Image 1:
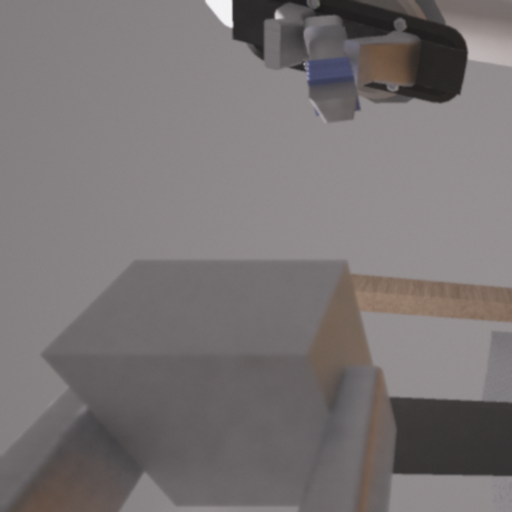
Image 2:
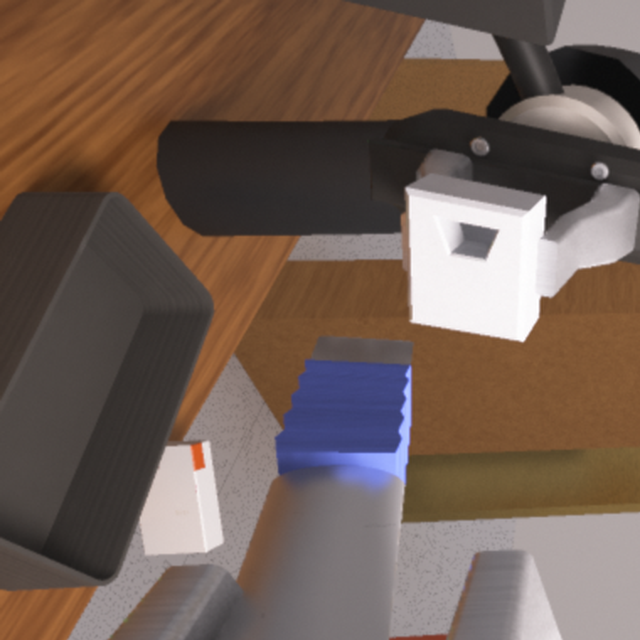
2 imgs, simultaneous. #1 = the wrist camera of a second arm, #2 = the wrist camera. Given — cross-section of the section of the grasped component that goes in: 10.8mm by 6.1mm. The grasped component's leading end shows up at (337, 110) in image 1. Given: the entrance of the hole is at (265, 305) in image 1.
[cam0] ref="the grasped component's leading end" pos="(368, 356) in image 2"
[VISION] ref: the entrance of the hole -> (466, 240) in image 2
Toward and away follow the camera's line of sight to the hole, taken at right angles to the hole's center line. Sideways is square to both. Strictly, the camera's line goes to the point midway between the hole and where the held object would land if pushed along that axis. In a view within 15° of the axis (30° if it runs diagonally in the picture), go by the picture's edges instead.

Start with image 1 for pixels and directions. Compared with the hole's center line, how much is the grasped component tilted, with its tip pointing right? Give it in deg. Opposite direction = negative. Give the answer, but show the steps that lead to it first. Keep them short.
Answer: Tip at (337, 110)
50 mm back along its center line: (328, 54)
If it were straight, that would be at (379, 54)
The difference has a component of 43.1 px left
At about 3.64 px/mm, that's 43.1 / 3.64 = 11.8 mm
Its rear end leans asin(11.8 / 50) = 14° that way, so its tip points right
Final answer: 14
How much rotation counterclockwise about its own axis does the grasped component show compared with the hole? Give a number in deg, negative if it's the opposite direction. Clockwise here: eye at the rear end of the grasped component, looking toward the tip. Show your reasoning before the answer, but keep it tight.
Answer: Across its tip, its midline runs from (317, 113) to (356, 108)
Matched to the hole, that would run from (316, 112) to (356, 108)
So it's rolled about 1° clockwise
Final answer: -1
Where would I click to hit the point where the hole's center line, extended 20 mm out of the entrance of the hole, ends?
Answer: (312, 223)
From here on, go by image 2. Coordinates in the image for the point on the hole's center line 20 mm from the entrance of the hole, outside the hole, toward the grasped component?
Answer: (433, 270)
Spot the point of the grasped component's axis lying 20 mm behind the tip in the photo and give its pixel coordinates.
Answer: (351, 435)
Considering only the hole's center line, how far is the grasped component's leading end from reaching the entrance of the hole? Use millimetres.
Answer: 63.3 mm
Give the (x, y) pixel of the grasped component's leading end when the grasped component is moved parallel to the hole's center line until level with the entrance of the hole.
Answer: (500, 230)
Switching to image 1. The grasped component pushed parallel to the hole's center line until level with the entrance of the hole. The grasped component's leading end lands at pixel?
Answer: (203, 285)
